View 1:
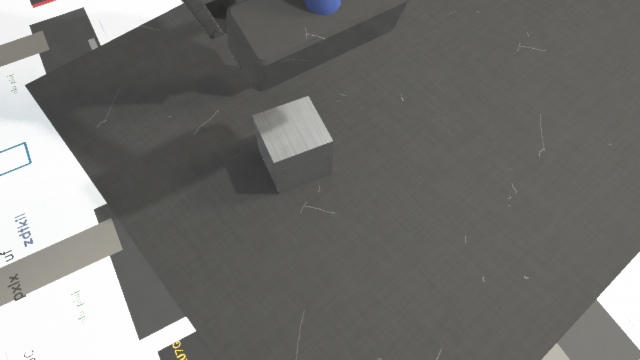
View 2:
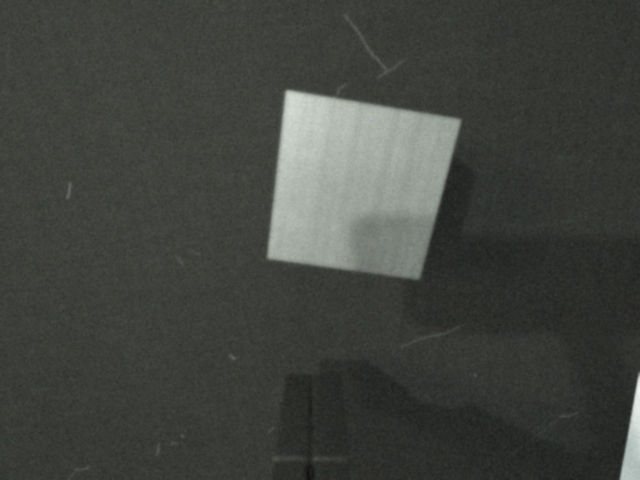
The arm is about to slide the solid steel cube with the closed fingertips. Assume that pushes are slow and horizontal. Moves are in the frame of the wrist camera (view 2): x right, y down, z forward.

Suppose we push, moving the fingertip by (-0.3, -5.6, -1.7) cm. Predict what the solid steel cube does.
It slides, and turns clockwise by about 20° (seen from above).
